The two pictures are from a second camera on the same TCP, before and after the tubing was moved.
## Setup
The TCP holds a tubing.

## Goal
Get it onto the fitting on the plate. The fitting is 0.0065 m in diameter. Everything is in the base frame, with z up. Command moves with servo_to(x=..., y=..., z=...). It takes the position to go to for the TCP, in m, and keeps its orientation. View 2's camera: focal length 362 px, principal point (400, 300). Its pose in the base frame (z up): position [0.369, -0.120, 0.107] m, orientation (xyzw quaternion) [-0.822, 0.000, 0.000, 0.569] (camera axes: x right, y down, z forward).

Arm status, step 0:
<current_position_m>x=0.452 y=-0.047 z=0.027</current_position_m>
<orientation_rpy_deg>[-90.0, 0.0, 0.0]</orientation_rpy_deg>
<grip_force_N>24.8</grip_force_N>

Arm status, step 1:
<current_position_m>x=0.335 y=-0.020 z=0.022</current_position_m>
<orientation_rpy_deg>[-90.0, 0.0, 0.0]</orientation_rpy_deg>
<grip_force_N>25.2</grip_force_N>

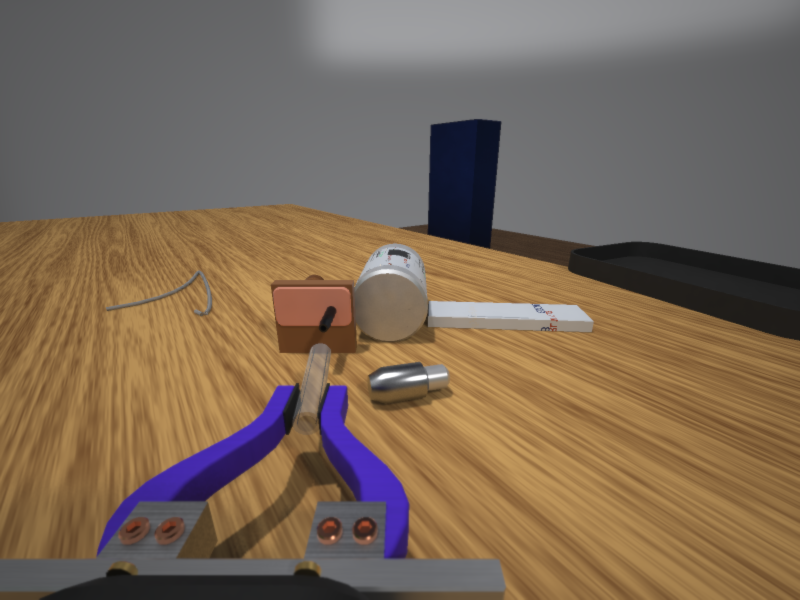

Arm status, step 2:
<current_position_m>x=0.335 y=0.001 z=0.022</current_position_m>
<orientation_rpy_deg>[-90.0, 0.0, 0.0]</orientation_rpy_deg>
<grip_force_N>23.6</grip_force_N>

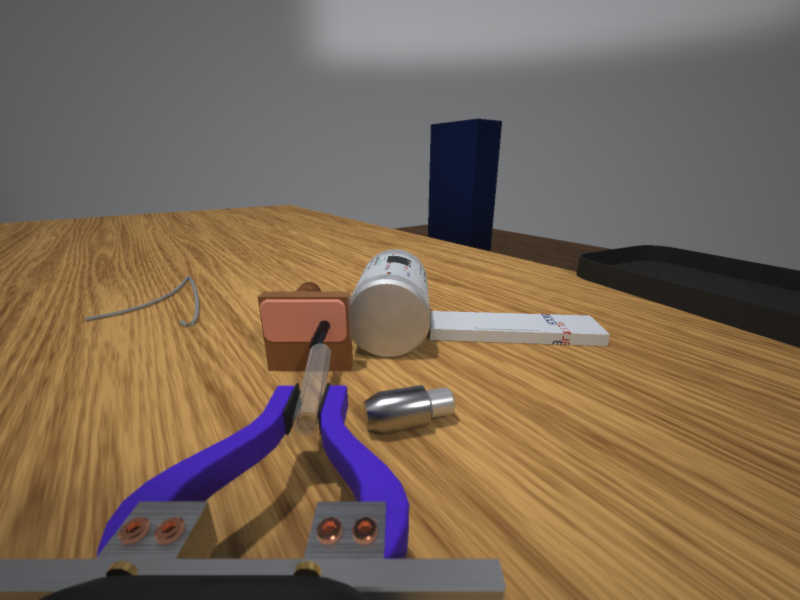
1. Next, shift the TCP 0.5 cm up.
servo_to(x=0.335, y=0.001, z=0.027)
